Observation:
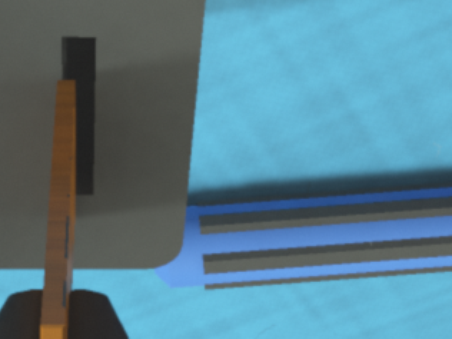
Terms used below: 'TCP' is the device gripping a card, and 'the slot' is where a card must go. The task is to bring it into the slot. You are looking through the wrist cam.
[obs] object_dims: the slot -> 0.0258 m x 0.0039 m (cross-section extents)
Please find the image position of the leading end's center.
(66, 152)

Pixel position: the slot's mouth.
(78, 120)

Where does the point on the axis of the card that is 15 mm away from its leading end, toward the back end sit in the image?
(61, 254)

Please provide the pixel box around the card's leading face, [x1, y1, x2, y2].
[57, 78, 75, 219]

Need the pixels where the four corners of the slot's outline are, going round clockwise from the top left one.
(61, 36), (96, 37), (93, 195), (62, 195)

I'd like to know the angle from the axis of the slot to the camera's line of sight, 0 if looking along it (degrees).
44

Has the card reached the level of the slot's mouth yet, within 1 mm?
yes

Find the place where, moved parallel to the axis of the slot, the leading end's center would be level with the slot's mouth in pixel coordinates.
(66, 151)

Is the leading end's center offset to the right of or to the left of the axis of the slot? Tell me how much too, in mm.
1.3 mm left

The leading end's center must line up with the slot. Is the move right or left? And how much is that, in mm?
1.3 mm right

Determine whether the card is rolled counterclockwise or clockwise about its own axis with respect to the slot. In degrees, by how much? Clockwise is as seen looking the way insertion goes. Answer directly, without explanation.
0 deg

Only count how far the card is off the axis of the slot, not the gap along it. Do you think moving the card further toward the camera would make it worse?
No

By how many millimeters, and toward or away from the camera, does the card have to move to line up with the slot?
5.3 mm toward the camera.
